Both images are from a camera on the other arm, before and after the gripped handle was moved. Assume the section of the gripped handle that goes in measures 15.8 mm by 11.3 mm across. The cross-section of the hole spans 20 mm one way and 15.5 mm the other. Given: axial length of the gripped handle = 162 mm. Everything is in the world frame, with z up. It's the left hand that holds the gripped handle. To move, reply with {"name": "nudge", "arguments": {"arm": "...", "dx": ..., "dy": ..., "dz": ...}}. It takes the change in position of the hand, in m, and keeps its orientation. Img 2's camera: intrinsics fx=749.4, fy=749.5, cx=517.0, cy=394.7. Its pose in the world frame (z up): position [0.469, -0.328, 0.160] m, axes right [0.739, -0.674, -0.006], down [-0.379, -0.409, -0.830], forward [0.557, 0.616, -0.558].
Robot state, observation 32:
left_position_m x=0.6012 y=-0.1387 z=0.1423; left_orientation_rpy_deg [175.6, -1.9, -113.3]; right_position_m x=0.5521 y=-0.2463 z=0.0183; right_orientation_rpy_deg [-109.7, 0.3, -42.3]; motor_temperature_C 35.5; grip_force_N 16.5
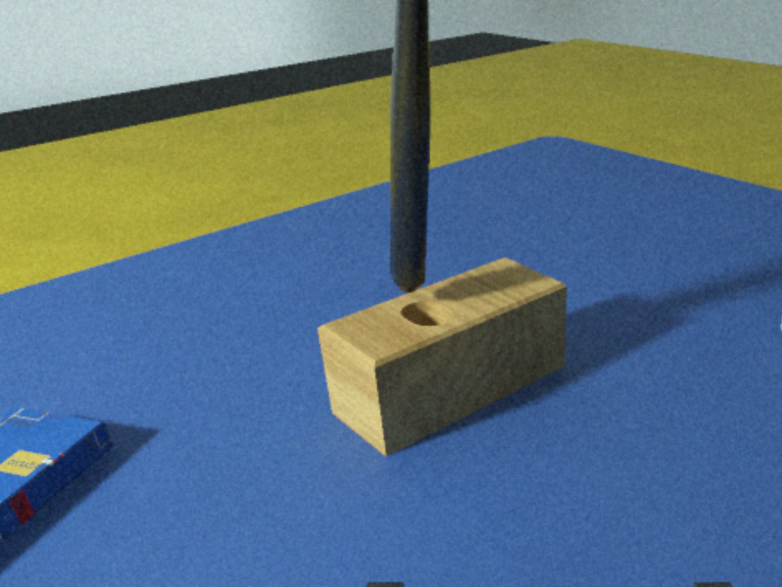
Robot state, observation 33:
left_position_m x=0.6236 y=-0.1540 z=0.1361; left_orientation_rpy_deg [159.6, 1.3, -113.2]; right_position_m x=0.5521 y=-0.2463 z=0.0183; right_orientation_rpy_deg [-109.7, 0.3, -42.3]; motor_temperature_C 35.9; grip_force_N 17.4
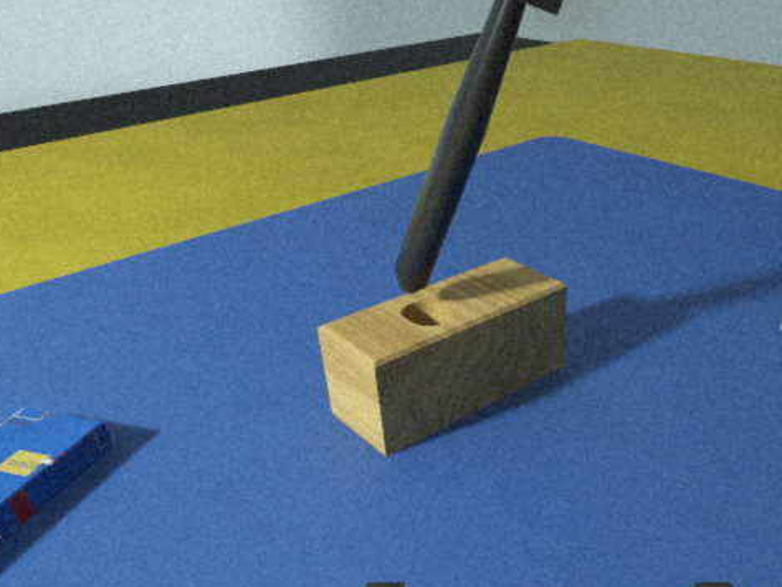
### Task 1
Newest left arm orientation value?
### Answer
[159.6, 1.3, -113.2]
